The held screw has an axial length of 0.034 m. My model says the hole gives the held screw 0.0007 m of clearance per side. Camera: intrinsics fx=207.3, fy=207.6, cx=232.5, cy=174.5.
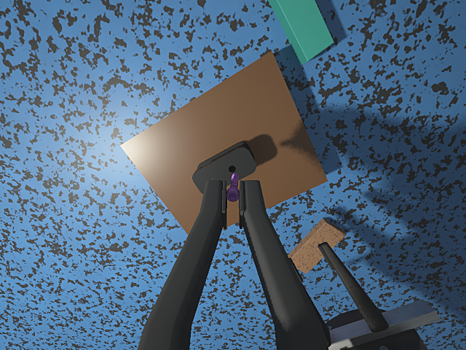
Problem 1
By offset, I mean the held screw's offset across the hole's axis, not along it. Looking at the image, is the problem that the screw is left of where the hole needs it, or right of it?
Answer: It's right of it.
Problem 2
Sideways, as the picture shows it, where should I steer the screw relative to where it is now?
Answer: Further left
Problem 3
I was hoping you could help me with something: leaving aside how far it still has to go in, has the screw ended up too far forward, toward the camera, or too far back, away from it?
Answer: forward
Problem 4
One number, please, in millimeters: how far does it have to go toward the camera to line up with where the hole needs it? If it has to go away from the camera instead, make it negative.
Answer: -3.1 mm
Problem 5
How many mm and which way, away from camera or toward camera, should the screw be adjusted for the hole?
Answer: 3.1 mm away from the camera.
